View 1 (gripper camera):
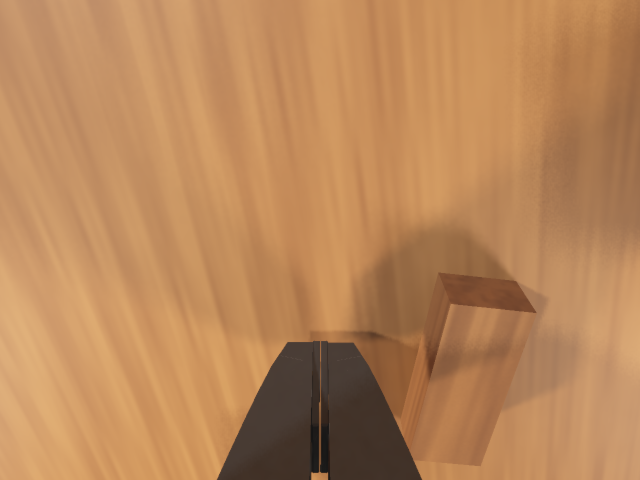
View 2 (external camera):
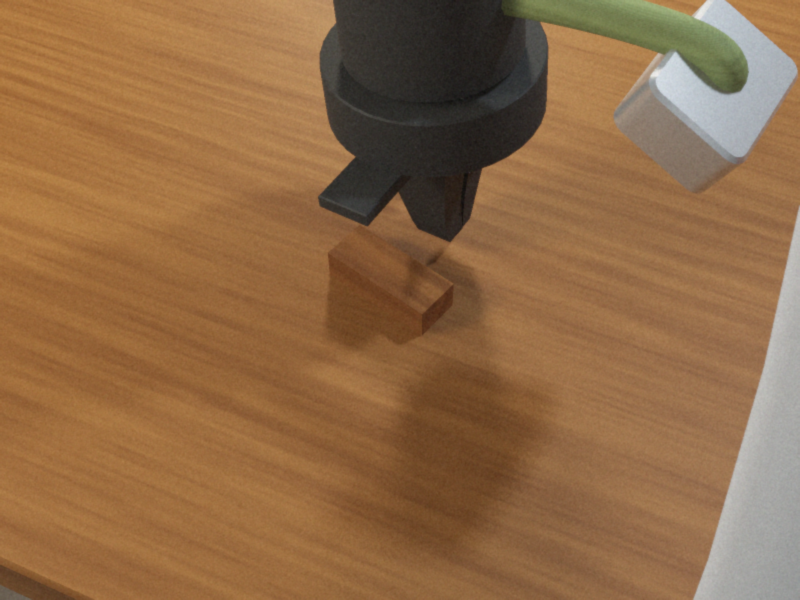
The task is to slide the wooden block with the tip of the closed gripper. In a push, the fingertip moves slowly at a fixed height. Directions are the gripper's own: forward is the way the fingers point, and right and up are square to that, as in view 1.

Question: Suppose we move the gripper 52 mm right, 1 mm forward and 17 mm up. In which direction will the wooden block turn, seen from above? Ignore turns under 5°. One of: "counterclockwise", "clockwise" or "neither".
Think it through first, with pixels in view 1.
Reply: The push goes from (320, 363) to (534, 308).
In view 1, it goes mostly right.
The center of mass is at (460, 373).
The push's line passes above the center of mass.
Pushing right, above the center of mass, turns it clockwise.
Answer: clockwise
